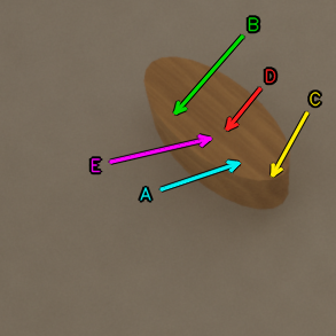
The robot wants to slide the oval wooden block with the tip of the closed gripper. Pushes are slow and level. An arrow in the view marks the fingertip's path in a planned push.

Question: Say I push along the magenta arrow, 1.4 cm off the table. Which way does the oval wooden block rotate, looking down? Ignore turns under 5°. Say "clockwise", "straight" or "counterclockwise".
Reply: straight
